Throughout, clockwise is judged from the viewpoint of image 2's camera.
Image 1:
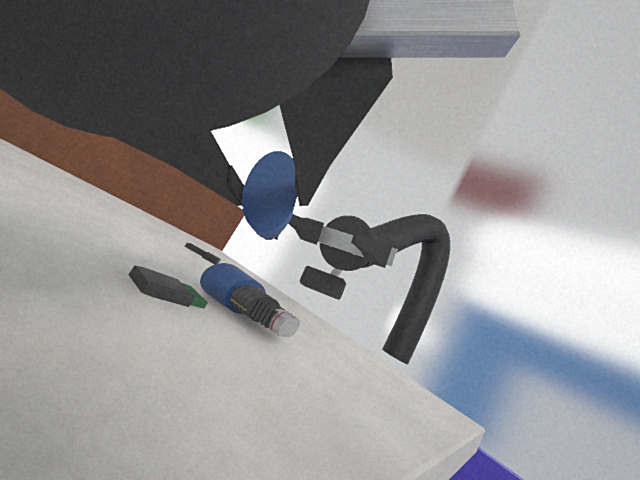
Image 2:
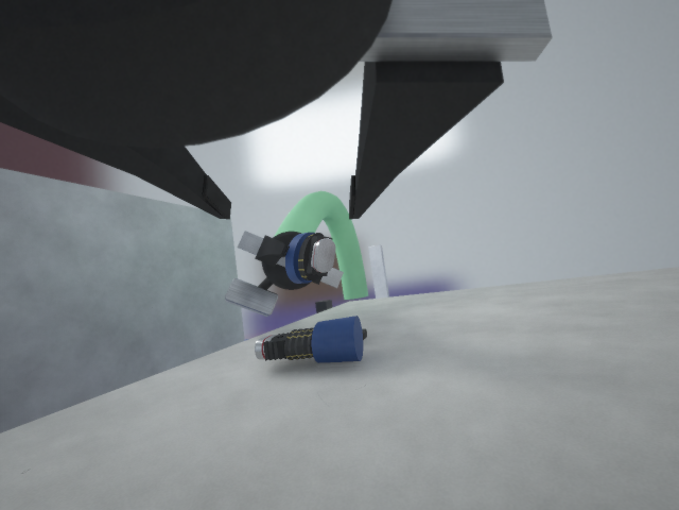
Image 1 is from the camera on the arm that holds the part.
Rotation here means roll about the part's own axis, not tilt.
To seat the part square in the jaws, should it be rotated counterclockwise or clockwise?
clockwise
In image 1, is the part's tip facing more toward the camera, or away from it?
away
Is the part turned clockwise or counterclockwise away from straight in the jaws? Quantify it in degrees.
14 degrees counterclockwise
